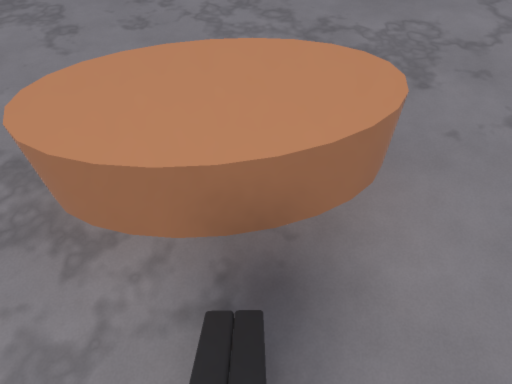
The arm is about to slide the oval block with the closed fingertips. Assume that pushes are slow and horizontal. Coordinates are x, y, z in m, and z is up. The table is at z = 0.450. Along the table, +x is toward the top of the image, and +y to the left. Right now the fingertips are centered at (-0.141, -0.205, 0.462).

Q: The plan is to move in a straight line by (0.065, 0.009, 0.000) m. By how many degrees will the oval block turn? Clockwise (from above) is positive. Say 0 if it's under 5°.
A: 0

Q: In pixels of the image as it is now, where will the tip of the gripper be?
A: (219, 179)

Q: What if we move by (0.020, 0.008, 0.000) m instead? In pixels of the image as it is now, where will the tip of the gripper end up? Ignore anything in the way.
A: (212, 279)

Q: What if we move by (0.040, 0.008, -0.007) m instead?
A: (220, 239)

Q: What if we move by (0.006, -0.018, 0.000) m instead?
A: (294, 319)

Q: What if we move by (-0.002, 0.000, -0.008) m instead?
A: (236, 353)

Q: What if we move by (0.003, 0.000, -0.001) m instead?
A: (237, 329)
